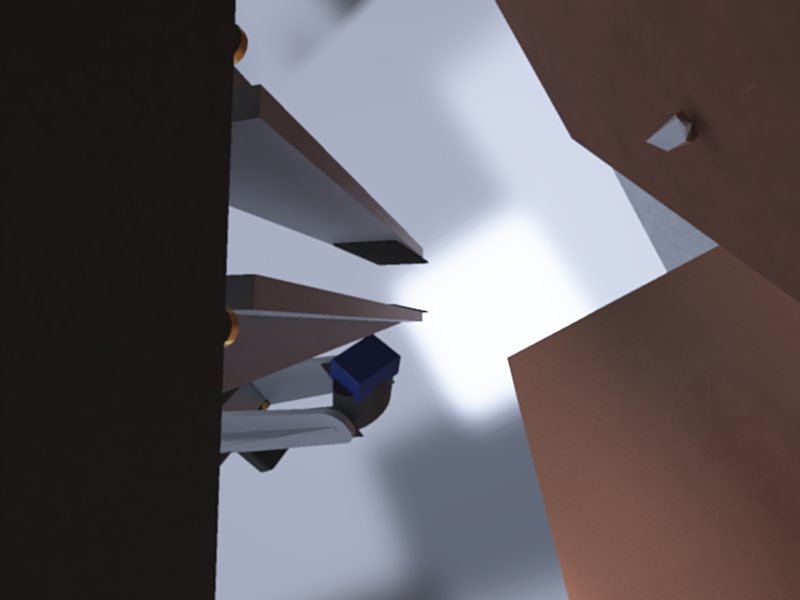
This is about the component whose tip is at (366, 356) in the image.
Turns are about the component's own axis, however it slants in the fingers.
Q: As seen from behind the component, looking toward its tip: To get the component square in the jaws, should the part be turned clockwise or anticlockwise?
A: clockwise
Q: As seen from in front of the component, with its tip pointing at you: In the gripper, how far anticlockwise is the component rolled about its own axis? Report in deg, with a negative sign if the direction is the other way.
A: -20
